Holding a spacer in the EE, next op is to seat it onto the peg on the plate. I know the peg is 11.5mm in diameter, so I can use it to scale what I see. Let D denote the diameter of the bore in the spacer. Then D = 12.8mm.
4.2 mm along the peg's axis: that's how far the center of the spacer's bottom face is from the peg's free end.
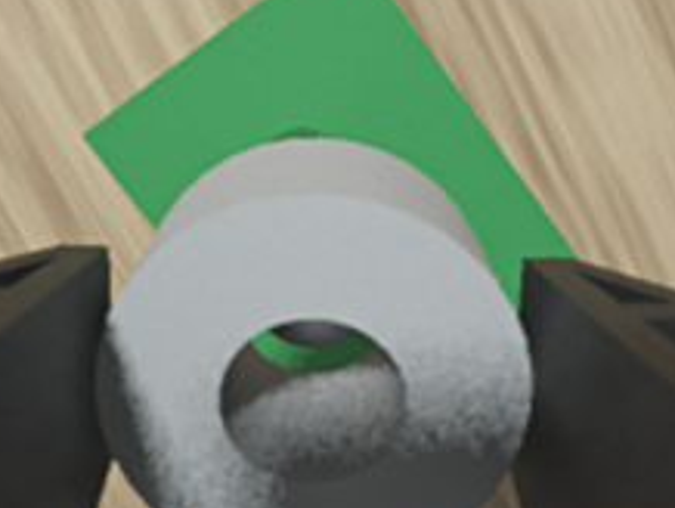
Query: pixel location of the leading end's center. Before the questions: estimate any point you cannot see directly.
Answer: (315, 306)
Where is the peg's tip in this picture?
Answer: (313, 290)
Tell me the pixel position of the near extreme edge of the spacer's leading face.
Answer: (299, 138)
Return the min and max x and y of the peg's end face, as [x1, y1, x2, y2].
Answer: [249, 229, 377, 348]
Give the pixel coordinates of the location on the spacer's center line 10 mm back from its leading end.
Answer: (313, 353)
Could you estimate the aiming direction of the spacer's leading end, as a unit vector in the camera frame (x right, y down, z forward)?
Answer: [-0.03, -0.09, 1.00]
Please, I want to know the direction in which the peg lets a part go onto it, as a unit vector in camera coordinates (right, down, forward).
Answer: [-0.07, -0.10, 0.99]
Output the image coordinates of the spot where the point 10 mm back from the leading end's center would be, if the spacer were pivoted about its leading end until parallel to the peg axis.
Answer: (319, 355)
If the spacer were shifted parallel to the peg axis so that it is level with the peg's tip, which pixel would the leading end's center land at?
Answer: (313, 289)
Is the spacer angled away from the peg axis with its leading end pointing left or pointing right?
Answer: Right
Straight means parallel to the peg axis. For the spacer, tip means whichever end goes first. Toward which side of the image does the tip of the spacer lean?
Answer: Right
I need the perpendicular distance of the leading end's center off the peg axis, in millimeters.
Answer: 0.1
